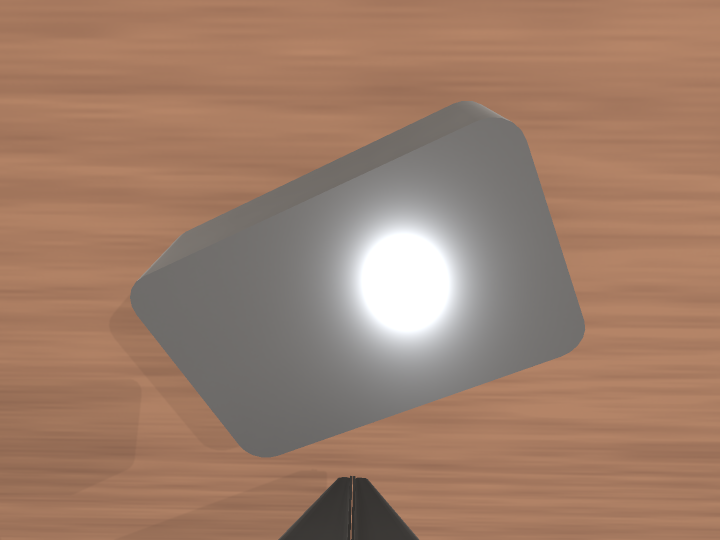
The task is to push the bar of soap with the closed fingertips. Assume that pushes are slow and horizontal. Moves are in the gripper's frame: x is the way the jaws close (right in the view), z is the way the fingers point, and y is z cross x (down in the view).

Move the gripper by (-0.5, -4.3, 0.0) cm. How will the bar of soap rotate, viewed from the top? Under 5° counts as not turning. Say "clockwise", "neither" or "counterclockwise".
clockwise
